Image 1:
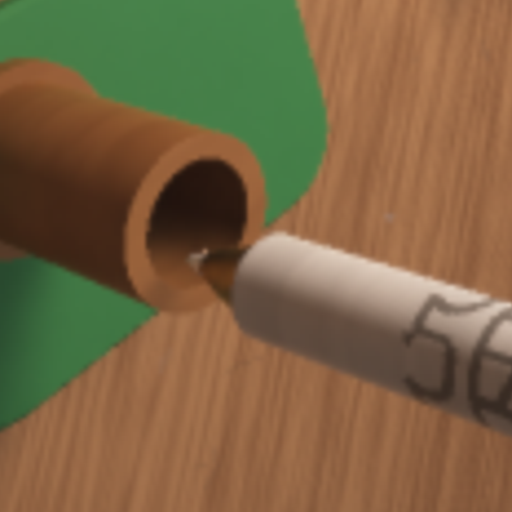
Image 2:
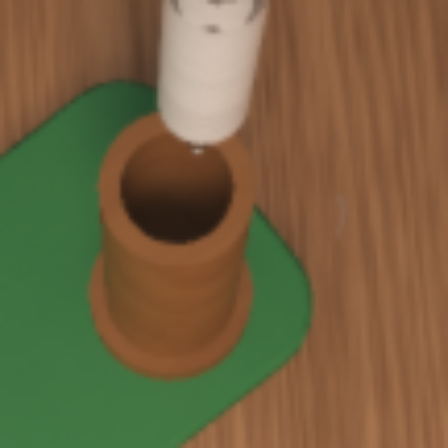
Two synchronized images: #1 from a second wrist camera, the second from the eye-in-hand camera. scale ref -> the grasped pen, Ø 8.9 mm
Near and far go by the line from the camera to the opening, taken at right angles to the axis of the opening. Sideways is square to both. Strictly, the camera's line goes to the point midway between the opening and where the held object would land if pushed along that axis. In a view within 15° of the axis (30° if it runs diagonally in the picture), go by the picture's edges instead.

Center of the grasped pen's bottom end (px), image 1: [191, 259]
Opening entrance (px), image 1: [198, 222]
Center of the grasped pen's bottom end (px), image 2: [197, 149]
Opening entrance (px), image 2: [176, 188]
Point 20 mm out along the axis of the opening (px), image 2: [182, 92]
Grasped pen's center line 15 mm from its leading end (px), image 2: [205, 79]
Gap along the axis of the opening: 2.7 mm
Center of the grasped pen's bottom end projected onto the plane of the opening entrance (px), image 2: [196, 161]
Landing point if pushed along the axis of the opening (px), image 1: [174, 252]

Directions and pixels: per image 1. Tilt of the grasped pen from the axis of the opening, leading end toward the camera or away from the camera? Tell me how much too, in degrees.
Away, 1 degree

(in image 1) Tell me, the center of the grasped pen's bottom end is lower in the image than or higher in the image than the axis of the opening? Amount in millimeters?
Lower, 3.2 mm

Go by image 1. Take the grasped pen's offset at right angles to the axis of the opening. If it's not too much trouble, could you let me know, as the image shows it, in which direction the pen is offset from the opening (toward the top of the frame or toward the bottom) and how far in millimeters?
Toward the bottom of the frame, 3.2 mm
